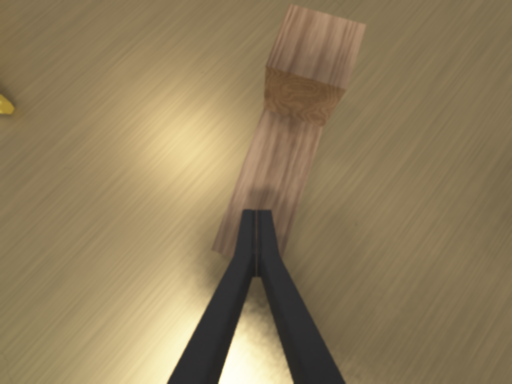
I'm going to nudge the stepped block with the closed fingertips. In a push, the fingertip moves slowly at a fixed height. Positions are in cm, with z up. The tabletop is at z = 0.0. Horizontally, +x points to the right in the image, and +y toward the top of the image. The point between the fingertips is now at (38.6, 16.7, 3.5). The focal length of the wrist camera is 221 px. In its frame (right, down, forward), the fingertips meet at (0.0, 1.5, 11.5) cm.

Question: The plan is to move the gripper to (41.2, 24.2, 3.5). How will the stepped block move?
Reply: It slides along with almost no turn.

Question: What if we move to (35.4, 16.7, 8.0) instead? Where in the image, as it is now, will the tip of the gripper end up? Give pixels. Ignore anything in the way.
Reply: (157, 213)

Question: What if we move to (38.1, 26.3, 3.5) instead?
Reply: (248, 61)

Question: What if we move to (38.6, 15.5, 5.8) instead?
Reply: (256, 248)
